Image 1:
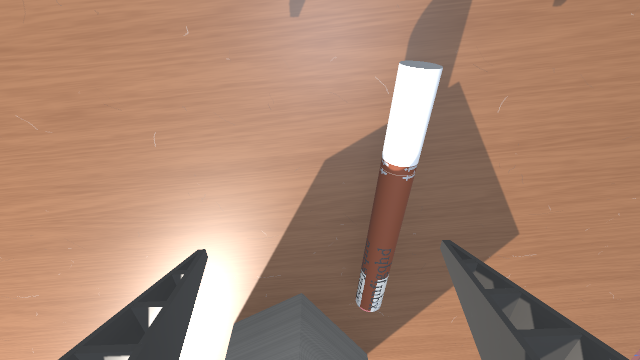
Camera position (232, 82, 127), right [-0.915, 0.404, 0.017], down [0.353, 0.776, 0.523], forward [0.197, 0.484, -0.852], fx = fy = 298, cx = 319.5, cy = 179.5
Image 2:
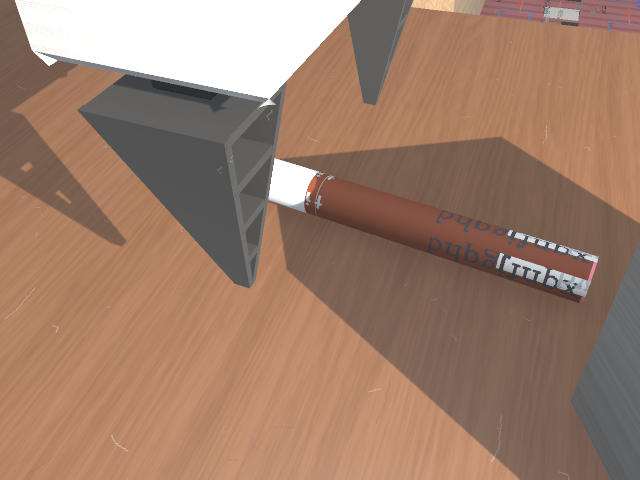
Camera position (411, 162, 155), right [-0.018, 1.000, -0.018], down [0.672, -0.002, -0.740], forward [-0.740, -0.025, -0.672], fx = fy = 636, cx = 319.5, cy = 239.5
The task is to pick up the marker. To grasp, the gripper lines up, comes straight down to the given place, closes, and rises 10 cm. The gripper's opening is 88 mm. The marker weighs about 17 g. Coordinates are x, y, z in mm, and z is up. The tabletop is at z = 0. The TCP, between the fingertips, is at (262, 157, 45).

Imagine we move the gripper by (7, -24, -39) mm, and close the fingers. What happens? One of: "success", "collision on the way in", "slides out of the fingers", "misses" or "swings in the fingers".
collision on the way in

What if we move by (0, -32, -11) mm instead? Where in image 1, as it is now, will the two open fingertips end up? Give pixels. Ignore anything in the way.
(163, 170) and (411, 160)

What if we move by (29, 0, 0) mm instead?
(145, 275) and (368, 266)

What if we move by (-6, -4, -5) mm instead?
(217, 231) and (449, 222)

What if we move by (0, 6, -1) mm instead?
(217, 261) and (443, 252)
